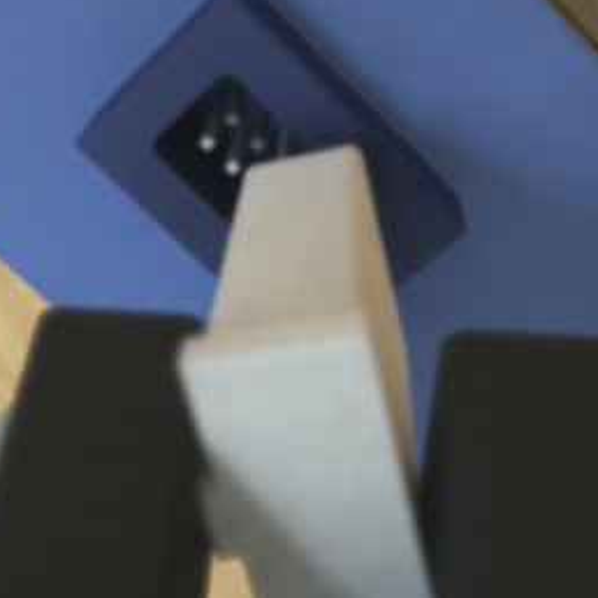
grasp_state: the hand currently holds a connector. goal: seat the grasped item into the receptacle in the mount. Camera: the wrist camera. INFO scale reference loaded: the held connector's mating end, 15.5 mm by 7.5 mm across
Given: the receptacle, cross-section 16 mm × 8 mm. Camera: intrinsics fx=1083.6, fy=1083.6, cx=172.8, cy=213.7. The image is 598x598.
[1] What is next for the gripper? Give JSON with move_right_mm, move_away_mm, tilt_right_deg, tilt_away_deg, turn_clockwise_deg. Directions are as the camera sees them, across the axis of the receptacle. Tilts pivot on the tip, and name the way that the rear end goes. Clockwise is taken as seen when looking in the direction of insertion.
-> {"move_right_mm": -4.5, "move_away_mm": -3.0, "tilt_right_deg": 0, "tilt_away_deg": 0, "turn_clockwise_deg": -31}
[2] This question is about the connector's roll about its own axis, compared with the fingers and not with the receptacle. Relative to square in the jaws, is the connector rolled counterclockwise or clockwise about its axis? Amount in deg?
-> 15° counterclockwise
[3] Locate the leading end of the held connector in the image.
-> [327, 262]
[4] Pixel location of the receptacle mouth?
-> [268, 188]
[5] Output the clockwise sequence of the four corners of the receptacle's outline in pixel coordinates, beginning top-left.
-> [147, 146], [227, 69], [390, 229], [306, 298]
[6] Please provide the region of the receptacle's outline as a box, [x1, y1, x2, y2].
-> [147, 69, 390, 298]
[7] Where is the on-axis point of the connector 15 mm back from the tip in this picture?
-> [322, 381]
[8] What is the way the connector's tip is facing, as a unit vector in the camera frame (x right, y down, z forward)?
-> [0.15, -0.39, 0.91]
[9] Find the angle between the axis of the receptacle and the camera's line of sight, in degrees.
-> 22
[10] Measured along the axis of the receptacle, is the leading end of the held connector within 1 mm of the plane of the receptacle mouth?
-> No
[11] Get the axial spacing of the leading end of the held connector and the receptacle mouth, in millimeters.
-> 4.6
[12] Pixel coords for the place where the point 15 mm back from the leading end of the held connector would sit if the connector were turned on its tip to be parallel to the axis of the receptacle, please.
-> [322, 381]
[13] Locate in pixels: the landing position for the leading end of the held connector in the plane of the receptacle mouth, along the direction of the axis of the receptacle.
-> [328, 234]
